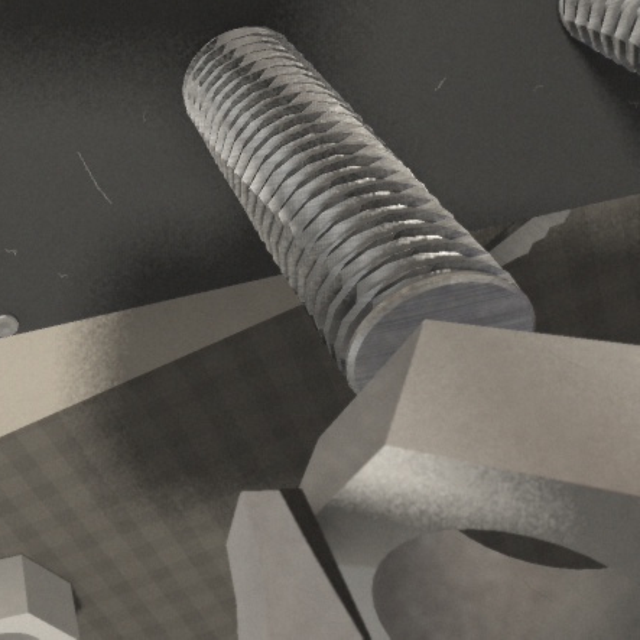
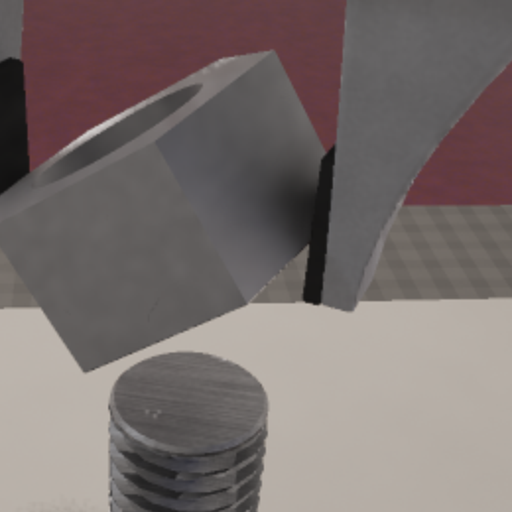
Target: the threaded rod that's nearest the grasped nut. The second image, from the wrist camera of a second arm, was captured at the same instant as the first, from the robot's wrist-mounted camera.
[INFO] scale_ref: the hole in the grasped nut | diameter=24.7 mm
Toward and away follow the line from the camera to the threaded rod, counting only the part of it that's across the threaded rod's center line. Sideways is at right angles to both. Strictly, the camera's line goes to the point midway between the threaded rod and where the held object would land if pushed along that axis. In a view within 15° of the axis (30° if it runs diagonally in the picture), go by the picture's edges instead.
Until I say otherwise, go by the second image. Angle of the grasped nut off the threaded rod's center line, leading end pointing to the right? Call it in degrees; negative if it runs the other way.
32

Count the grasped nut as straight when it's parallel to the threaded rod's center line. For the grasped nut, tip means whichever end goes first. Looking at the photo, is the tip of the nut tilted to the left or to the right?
To the right.
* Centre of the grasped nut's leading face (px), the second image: (196, 272)

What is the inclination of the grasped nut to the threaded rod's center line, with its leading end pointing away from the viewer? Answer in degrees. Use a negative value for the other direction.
-13

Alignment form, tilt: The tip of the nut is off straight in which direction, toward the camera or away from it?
The tip is off straight by 13° toward the camera.
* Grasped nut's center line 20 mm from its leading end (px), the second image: (117, 137)
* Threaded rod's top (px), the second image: (189, 396)
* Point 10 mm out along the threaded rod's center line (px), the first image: (484, 408)
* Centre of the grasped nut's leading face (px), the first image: (539, 481)
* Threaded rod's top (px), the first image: (442, 351)

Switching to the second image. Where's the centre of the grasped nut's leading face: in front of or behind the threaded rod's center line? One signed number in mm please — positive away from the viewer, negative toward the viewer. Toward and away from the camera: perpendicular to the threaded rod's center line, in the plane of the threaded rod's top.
-0.1
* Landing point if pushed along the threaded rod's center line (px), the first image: (442, 352)
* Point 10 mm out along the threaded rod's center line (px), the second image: (192, 340)
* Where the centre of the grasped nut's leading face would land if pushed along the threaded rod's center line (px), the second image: (189, 396)
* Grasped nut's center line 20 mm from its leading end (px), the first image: (519, 629)

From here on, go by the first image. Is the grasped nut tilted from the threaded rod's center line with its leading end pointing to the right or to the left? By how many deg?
Right, 27°

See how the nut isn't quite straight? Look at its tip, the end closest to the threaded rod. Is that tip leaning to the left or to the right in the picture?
Right
